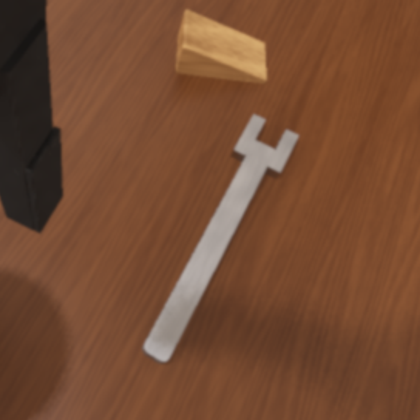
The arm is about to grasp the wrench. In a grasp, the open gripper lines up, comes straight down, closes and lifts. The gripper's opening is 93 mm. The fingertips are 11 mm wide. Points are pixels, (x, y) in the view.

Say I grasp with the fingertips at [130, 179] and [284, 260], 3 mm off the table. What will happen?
It's held firmly, and lifts cleanly.
